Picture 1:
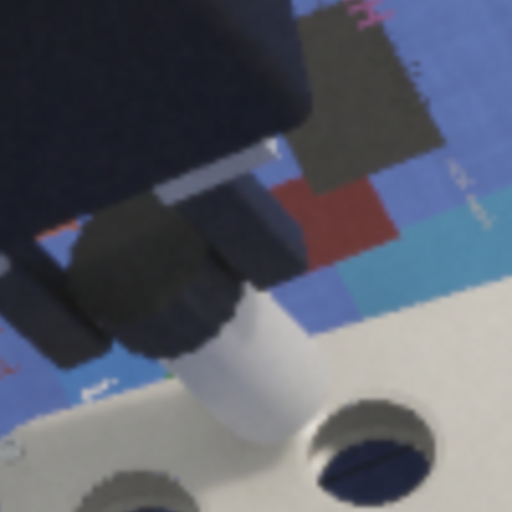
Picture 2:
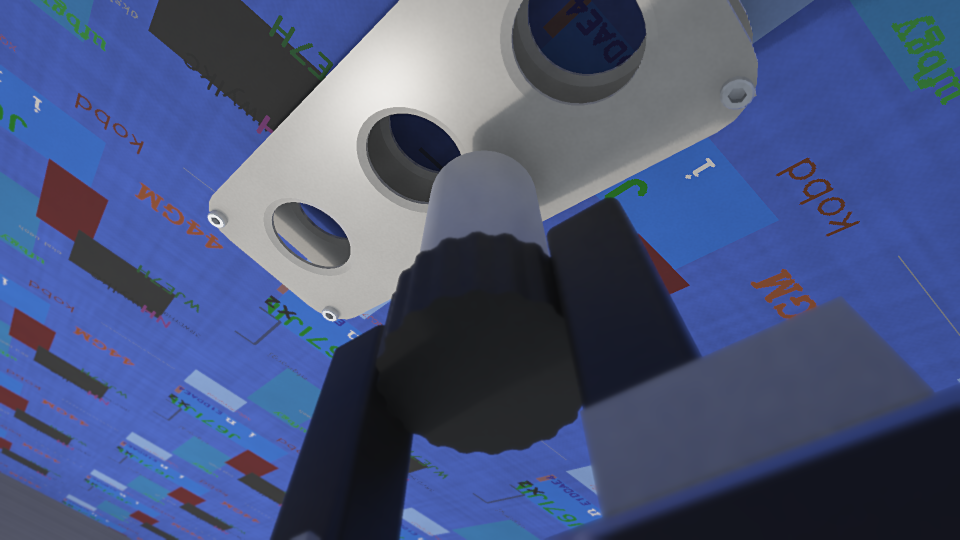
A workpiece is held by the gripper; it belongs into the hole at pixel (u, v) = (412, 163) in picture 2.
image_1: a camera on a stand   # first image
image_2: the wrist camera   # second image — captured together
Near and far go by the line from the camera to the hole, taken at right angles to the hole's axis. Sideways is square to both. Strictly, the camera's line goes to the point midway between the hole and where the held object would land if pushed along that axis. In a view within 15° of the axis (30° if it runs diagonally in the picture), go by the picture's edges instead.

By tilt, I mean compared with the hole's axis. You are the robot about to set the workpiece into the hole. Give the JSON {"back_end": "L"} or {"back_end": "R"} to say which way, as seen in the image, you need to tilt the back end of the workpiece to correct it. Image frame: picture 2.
{"back_end": "L"}

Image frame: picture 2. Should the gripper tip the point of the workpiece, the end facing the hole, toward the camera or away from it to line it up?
Toward the camera

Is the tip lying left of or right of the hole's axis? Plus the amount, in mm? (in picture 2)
right, 17.9 mm

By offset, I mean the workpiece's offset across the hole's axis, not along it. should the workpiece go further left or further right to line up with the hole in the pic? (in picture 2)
further left
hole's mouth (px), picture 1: [371, 449]
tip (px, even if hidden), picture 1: [277, 391]
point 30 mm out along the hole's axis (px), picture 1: [358, 363]
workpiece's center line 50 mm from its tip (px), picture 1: [156, 270]
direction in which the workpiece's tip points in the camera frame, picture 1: [0.35, 0.42, 0.84]
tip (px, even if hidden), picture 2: [483, 199]
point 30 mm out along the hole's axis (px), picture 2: [358, 244]
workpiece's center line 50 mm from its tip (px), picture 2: [485, 346]
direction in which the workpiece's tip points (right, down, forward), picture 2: [0.00, -0.53, 0.85]
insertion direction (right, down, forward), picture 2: [0.28, -0.67, 0.69]
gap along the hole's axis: 7.9 mm
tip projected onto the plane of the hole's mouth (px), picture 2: [492, 179]
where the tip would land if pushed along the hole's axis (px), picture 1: [282, 413]
